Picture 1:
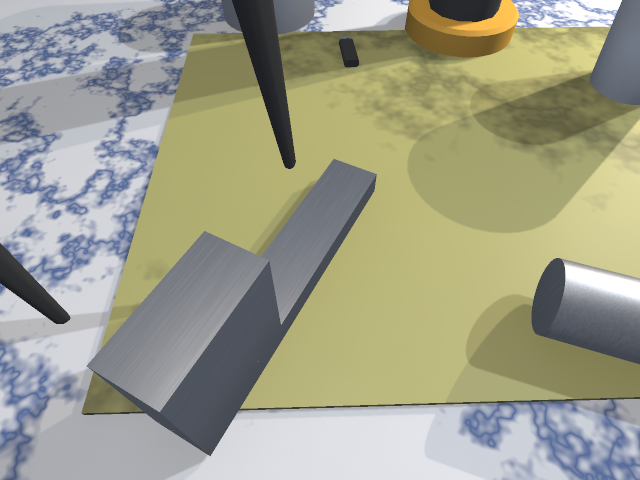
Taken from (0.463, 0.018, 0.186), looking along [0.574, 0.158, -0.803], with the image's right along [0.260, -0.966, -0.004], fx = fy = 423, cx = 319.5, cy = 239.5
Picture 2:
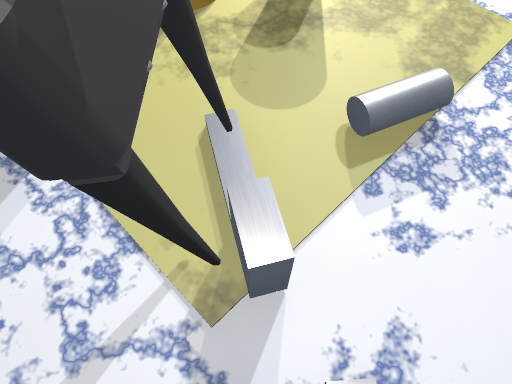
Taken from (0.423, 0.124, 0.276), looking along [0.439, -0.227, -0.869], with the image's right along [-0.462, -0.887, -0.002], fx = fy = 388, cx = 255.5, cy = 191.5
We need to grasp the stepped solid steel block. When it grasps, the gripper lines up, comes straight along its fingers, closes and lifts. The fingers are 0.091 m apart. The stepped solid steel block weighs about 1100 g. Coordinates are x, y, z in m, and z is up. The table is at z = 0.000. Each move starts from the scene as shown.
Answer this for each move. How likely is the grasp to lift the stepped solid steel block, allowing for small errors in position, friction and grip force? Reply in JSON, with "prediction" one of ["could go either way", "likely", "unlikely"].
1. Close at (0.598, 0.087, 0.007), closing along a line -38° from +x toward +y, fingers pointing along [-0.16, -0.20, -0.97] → {"prediction": "unlikely"}
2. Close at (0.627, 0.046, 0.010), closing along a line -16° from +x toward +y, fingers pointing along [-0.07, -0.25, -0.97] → {"prediction": "unlikely"}
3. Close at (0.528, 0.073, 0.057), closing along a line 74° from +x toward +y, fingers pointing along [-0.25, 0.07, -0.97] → {"prediction": "likely"}
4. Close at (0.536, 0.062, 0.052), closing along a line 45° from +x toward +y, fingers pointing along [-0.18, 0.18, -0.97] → {"prediction": "unlikely"}
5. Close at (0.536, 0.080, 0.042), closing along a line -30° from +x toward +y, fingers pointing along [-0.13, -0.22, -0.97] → {"prediction": "unlikely"}
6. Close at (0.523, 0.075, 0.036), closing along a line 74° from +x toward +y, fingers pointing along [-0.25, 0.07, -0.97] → {"prediction": "likely"}
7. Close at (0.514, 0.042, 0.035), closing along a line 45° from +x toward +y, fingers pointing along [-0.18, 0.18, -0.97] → {"prediction": "unlikely"}
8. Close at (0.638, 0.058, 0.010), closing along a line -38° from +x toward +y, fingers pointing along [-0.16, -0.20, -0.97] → {"prediction": "unlikely"}
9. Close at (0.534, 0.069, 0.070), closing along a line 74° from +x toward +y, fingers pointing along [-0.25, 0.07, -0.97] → {"prediction": "unlikely"}
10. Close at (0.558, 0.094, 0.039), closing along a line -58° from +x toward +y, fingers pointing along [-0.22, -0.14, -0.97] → {"prediction": "unlikely"}
